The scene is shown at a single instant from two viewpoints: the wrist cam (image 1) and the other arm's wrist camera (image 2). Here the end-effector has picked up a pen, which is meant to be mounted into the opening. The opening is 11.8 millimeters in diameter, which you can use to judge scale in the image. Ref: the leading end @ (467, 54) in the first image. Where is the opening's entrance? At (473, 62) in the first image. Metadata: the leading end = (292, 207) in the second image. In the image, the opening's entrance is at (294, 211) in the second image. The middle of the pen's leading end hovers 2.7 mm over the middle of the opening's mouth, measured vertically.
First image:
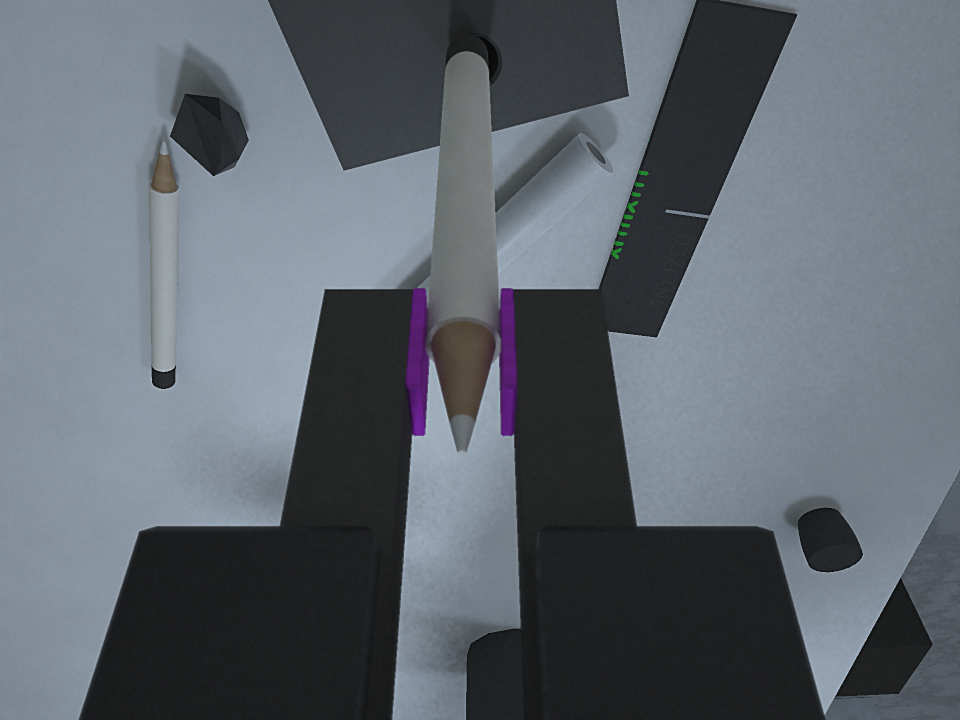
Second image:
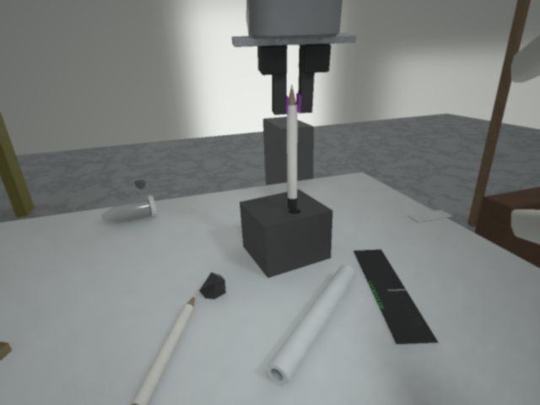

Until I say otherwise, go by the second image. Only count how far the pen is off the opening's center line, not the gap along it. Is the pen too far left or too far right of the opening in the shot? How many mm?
Left, 2 mm
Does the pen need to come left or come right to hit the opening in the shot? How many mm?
Right, 2 mm
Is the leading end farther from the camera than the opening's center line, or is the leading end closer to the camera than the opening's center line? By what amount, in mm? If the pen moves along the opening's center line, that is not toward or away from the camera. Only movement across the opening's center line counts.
2 mm farther
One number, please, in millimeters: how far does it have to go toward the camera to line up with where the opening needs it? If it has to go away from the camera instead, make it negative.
+2 mm
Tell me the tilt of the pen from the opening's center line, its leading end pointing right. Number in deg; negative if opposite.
0
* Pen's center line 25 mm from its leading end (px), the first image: (466, 98)
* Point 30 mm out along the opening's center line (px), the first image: (473, 116)
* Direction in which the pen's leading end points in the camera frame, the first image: [-0.01, -0.68, 0.73]
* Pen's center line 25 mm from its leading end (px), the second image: (292, 184)
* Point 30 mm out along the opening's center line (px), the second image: (294, 183)
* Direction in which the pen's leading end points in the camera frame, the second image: [0.03, 0.92, 0.40]
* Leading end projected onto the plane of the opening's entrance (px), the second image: (292, 210)
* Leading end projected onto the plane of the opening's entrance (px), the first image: (467, 50)
